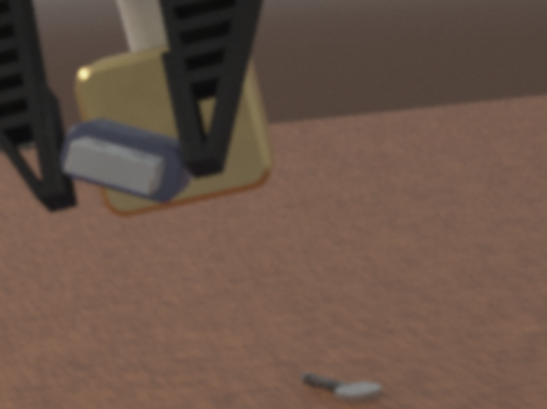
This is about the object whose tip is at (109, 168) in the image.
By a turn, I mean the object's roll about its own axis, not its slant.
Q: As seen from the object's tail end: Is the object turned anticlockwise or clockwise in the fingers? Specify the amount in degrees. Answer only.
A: 29° anticlockwise
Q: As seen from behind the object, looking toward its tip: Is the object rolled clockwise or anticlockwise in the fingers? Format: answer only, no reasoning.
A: anticlockwise
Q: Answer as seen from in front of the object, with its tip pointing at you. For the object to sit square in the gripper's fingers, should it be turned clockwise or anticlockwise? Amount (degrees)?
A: 29° anticlockwise
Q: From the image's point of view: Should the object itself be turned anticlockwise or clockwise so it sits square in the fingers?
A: anticlockwise
